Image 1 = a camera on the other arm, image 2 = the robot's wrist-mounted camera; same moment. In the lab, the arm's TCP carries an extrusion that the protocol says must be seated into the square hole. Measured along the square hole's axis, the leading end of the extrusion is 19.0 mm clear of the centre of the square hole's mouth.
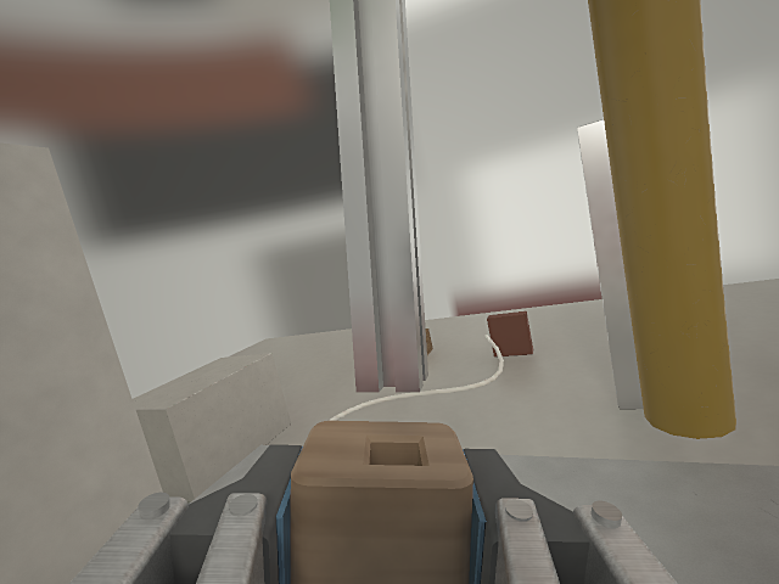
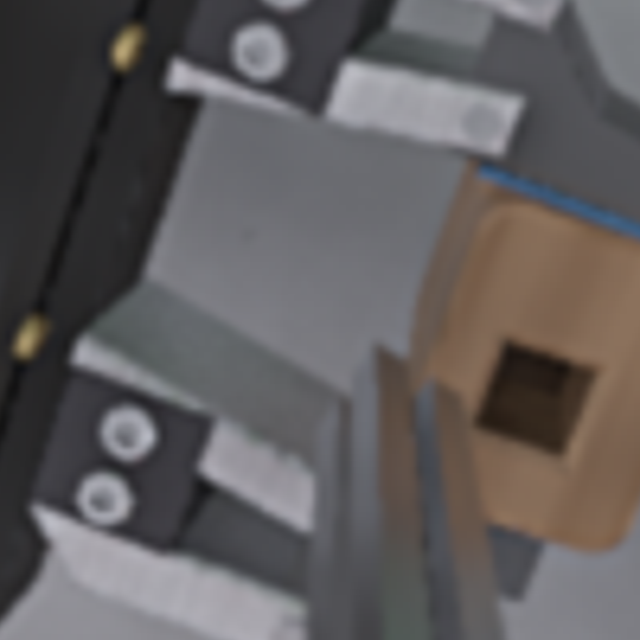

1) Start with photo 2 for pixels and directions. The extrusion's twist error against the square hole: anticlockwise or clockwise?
The twist error is clockwise.

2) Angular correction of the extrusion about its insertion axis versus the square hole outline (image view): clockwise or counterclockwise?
counterclockwise

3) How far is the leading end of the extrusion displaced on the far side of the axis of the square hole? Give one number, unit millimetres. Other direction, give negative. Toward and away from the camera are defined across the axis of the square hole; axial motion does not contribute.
-5

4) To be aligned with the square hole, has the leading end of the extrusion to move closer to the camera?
no

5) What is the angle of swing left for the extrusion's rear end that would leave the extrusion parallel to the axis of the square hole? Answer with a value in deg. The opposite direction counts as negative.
3.9

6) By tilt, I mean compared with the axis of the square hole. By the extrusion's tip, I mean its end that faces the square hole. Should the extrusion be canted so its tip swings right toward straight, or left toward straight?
Right

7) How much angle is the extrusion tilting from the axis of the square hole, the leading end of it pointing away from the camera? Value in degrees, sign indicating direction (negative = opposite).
4.1

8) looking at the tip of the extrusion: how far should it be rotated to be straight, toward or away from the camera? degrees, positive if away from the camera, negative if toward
-4.1°

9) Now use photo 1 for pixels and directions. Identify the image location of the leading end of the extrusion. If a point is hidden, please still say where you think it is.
(394, 383)

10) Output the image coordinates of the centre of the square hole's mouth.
(395, 449)

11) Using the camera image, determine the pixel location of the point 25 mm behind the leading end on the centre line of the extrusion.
(384, 231)

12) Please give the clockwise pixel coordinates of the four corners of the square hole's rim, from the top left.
(371, 437), (418, 438), (422, 462), (368, 461)

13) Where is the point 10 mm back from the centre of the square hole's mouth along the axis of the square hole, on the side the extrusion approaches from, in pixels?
(396, 402)

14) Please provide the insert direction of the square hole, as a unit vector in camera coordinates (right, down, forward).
[-0.02, 1.00, 0.08]

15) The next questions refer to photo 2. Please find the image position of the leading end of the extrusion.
(390, 411)

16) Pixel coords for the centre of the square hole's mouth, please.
(535, 402)

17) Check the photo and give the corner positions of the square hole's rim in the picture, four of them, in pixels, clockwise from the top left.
(505, 341), (599, 374), (564, 463), (471, 431)

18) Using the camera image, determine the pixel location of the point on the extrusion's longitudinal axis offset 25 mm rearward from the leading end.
(394, 498)

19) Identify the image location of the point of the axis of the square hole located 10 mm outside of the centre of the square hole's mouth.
(536, 437)

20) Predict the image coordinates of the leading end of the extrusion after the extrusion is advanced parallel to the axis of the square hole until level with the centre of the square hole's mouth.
(400, 346)

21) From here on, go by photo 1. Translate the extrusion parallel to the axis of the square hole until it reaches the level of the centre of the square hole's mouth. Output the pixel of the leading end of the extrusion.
(391, 493)

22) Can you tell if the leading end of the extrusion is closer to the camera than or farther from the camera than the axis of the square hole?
closer

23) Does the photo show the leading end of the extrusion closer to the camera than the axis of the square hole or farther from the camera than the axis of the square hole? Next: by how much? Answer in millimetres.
15 mm closer
